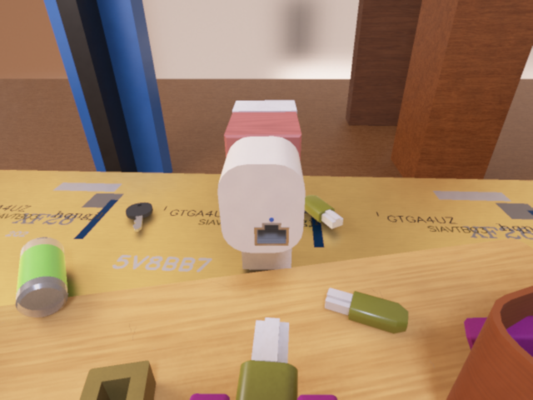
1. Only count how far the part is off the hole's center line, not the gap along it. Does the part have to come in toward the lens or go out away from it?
in
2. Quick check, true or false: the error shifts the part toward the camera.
False
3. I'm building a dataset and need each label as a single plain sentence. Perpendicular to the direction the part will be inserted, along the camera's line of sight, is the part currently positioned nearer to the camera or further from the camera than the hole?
It is positioned further from the camera.
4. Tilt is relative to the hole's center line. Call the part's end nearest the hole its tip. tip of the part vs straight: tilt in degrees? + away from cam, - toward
-8°
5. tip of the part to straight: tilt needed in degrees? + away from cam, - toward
+8°
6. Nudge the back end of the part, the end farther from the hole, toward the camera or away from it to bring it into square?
Toward the camera
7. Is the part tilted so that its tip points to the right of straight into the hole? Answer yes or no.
yes
